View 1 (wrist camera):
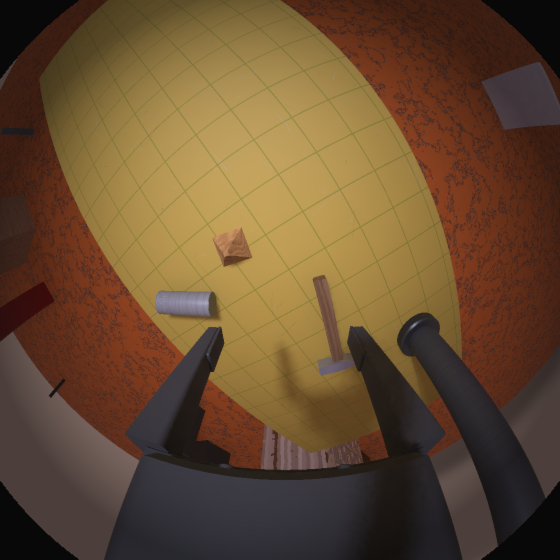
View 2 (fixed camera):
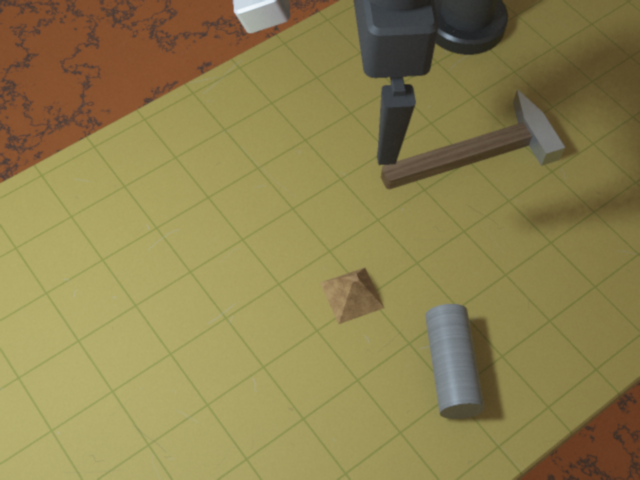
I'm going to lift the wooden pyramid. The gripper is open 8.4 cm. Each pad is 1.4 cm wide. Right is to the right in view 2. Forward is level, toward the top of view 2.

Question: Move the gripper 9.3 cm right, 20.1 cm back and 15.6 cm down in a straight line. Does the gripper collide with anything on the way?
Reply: Yes
